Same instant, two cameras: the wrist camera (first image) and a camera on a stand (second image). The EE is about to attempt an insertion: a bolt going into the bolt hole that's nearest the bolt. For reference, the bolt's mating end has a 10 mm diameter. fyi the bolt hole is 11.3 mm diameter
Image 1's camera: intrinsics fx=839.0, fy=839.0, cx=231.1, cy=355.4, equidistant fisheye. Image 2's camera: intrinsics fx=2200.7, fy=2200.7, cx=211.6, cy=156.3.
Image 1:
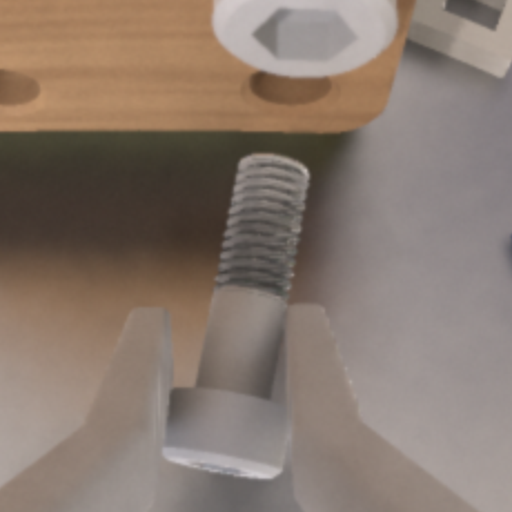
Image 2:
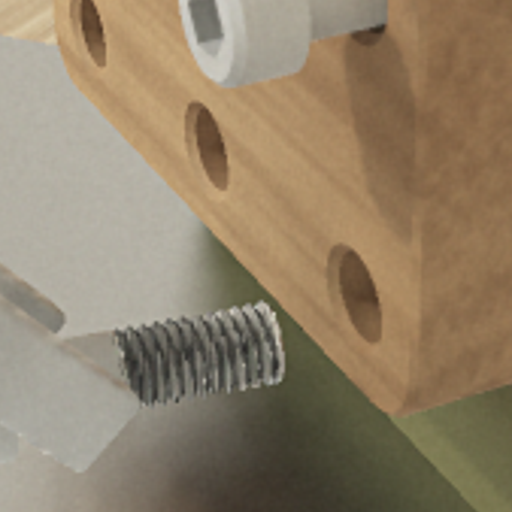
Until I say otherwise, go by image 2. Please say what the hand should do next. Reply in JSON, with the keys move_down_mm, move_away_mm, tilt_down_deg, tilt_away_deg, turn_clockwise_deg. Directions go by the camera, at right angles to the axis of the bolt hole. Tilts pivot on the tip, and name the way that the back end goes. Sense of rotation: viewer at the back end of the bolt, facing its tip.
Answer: {"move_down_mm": -2.1, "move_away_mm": -4.0, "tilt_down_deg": 5, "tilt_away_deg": -7, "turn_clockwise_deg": 0}
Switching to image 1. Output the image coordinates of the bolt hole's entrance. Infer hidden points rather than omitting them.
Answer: (290,92)
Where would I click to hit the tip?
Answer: (274,168)
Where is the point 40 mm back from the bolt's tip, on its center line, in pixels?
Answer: (220,462)
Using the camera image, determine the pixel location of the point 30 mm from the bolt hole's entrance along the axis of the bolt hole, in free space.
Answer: (286,304)
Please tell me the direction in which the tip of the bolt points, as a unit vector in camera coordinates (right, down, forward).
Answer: [0.18, -0.96, 0.21]
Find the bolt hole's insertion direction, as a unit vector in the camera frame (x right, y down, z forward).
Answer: [0.04, -0.98, 0.21]
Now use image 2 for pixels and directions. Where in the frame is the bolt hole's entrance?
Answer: (353,299)
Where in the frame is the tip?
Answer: (272,341)
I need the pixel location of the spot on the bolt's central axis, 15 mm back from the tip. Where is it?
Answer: (149,365)
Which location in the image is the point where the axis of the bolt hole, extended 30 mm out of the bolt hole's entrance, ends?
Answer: (118,366)
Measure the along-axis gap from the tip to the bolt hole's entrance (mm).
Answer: 10 mm
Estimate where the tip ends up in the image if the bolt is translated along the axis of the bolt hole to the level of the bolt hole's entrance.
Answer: (345,320)
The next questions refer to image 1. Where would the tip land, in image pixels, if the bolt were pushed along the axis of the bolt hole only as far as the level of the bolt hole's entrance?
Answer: (275,106)
